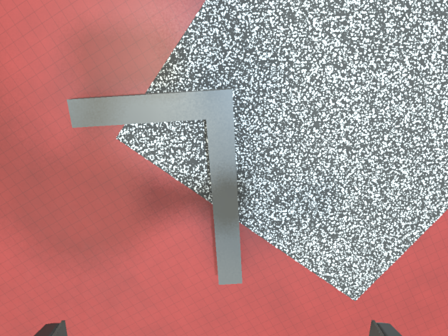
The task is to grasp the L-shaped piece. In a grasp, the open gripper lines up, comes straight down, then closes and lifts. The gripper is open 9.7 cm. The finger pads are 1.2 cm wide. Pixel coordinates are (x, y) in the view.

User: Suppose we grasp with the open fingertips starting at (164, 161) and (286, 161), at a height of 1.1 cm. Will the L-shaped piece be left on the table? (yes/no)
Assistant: no
